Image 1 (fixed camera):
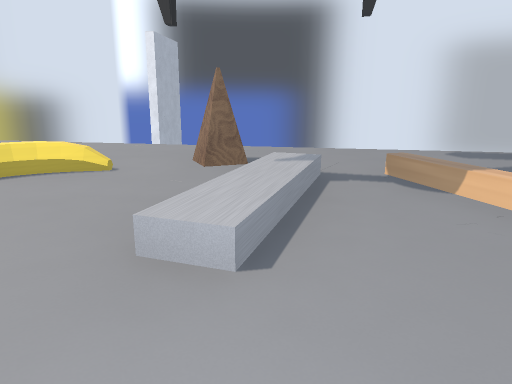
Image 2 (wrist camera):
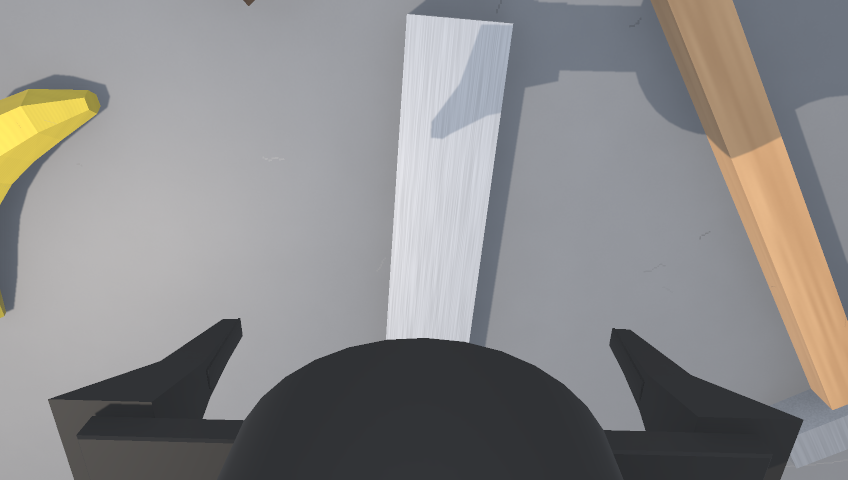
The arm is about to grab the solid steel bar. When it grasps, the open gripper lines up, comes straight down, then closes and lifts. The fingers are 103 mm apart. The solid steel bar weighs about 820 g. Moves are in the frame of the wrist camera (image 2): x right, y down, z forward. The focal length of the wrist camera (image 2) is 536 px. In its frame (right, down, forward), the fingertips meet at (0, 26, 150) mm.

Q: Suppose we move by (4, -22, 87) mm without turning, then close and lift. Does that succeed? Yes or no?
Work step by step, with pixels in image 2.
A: Open fingertips: (317, 245) and (549, 251)
Their height above the table: 7 mm
Way in: clear.
The fingers overlap it by 8 mm from their tips.
Width at the pads: 38 mm
Once gripped, the pads press on it head-on.
Weight: about 820 g
Center of mass: (437, 238), 5 mm horizontally from the middle of where it's gripped
The pads can hold that.
Answer: Yes
